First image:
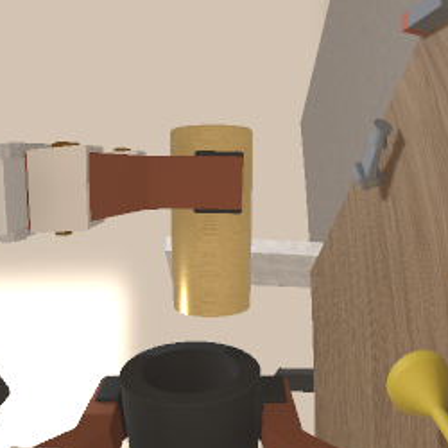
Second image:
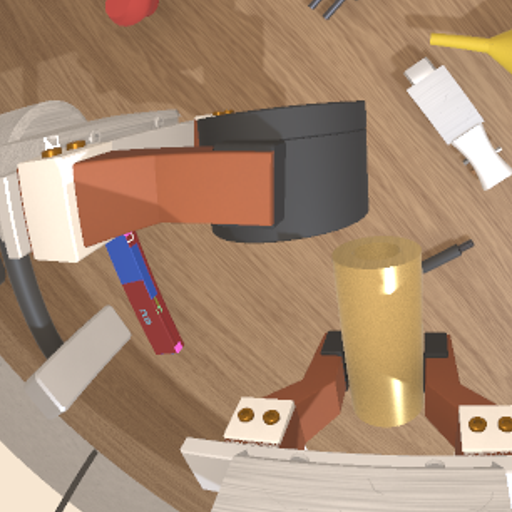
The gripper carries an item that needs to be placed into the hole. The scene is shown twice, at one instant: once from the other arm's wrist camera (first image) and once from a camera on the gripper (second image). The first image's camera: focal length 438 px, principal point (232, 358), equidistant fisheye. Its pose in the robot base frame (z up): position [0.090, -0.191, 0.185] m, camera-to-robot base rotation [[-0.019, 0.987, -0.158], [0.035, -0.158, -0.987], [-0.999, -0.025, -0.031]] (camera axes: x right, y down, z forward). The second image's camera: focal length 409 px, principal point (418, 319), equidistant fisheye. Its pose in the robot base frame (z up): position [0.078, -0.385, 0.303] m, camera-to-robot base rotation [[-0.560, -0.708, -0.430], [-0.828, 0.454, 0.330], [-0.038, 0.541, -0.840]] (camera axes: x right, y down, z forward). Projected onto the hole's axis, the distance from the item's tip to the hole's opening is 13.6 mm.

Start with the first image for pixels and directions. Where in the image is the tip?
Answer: (211, 304)

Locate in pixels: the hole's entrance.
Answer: (189, 368)

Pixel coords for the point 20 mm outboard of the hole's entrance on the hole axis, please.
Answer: (187, 309)

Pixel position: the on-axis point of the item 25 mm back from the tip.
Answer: (211, 236)

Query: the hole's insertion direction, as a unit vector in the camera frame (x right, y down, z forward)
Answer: [0.00, 0.90, 0.43]

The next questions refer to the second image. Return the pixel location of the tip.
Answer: (376, 250)

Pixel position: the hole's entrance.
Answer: (290, 216)

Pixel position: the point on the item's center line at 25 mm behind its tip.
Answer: (381, 320)

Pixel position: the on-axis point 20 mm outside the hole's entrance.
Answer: (297, 278)

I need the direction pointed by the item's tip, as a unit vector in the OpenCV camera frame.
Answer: [-0.02, -0.86, -0.52]

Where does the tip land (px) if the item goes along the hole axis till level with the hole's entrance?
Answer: (374, 207)

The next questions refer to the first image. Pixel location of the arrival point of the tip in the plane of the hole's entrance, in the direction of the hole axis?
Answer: (212, 339)

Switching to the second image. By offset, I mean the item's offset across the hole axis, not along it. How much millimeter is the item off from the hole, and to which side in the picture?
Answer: 25 mm to the right

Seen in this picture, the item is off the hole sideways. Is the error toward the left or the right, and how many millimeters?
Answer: Toward the right, 25 mm

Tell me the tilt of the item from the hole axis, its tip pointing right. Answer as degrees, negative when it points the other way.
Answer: -1

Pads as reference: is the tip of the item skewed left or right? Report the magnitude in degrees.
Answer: Left, 1 deg

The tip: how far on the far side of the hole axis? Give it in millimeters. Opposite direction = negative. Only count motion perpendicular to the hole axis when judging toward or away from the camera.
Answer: +1
